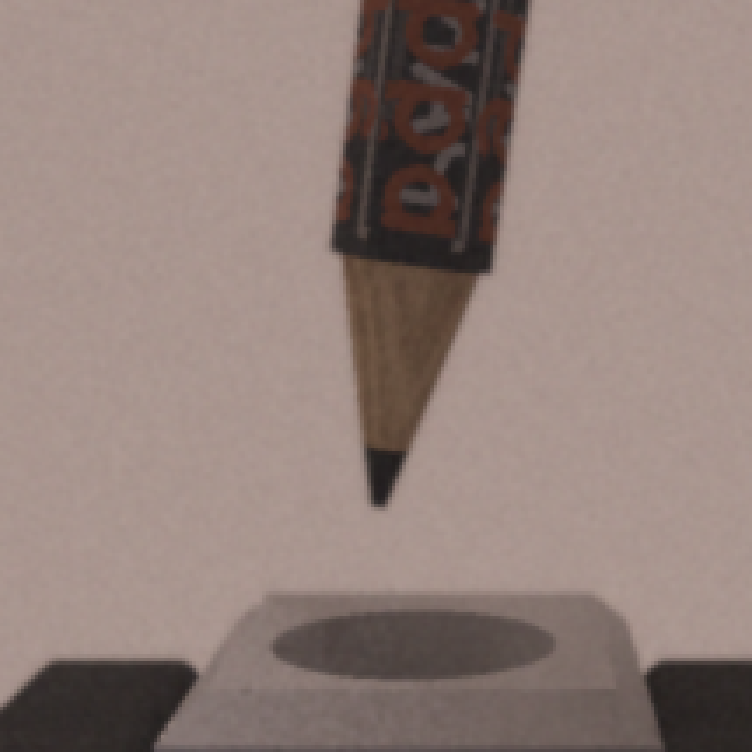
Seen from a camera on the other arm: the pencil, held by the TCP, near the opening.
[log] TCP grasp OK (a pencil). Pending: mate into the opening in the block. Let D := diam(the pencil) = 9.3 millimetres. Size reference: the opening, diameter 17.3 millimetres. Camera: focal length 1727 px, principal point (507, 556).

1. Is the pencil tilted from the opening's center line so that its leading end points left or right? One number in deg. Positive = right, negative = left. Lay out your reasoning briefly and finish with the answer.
Leading end at (378, 506)
20 mm back along its center line: (424, 160)
If it were straight, that would be at (373, 156)
The difference has a component of 51.4 px right
At about 17.78 px/mm, that's 51.4 / 17.78 = 2.9 mm
Its back end leans asin(2.9 / 20) = 8° that way, so its leading end points left
Final answer: -8
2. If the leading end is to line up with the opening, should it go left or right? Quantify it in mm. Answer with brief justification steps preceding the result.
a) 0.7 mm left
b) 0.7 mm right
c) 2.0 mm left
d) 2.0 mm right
Leading end at (378, 506), opening at (414, 642)
Gap along the axis ≈ 8.8 mm
Pushed straight in, it lands at (380, 651)
Its miss has a component of 33.7 px left
Scale that way ≈ 16.65 px/mm
Offset = 33.7 / 16.65 = 2.0 mm
Final answer: d
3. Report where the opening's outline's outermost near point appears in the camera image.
(416, 680)
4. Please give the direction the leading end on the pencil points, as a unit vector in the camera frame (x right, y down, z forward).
[-0.14, 0.97, 0.18]
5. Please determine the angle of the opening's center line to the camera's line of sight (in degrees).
76
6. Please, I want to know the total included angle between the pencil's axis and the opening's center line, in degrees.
8
